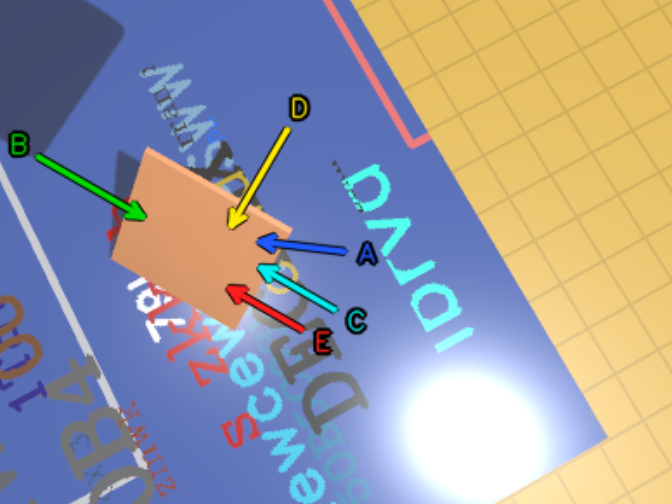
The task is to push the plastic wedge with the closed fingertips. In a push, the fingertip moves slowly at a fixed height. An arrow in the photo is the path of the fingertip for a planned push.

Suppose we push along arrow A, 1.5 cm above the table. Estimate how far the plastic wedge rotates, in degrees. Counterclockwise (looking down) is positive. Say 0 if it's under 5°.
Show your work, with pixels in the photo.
The push goes from (344, 251) to (260, 241).
In the photo, it goes mostly left.
The center of mass is at (203, 234).
The push's line passes through the center of mass.
Pushing left, through the center of mass, slides it with almost no turn.
Answer: 0
